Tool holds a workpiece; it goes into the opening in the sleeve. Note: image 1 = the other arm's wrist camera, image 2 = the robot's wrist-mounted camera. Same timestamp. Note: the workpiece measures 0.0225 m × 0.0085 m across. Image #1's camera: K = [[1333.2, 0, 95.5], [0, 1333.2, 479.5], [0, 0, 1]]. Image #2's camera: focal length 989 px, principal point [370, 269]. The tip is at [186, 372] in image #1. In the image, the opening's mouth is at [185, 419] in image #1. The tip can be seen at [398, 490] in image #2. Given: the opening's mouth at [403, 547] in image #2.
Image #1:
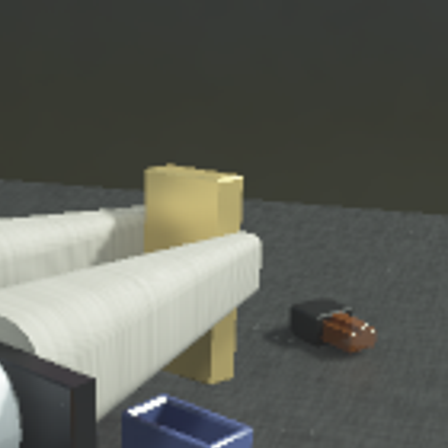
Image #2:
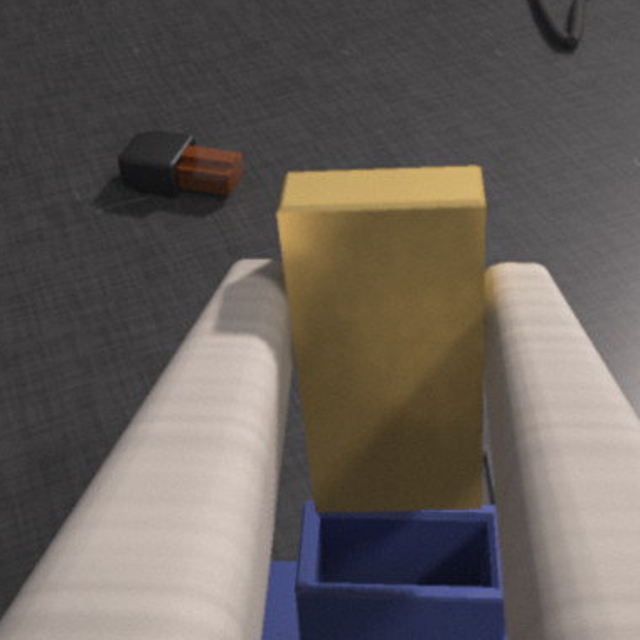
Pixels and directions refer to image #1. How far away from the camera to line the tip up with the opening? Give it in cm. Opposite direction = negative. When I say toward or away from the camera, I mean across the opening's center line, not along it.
-0.1
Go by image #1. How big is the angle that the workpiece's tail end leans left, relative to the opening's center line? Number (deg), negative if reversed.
-1
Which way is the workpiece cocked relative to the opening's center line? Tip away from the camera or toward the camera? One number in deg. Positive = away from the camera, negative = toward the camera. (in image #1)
-6
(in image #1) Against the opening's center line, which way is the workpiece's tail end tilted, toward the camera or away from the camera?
Away
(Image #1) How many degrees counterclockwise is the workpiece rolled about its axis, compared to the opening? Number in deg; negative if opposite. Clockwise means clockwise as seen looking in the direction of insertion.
0
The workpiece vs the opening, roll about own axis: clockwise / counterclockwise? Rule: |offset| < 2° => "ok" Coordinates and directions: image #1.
ok
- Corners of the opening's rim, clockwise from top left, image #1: [133, 411], [164, 398], [239, 427], [209, 442]
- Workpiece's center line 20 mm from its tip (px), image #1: [189, 292]
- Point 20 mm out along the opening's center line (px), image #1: [187, 344]
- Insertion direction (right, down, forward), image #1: [0.02, 0.88, 0.47]
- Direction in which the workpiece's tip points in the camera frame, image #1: [-0.01, 0.93, 0.37]
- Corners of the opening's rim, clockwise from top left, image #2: [319, 513], [487, 517], [492, 583], [314, 579]
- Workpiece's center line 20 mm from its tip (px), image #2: [392, 381]
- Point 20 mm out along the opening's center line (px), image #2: [406, 459]
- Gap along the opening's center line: 1.2 cm
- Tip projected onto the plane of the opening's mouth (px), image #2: [397, 541]
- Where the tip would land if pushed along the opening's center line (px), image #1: [185, 417]
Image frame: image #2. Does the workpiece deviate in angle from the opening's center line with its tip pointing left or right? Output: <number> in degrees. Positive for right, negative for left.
3
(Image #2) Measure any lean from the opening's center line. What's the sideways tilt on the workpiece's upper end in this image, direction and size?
Left, 3°
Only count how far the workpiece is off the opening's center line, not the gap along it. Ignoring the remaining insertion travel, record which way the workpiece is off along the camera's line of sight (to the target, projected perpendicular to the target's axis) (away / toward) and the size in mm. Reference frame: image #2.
Away, 1 mm
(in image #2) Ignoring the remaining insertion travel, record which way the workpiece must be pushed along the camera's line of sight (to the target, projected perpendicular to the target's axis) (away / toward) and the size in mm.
Toward, 1 mm
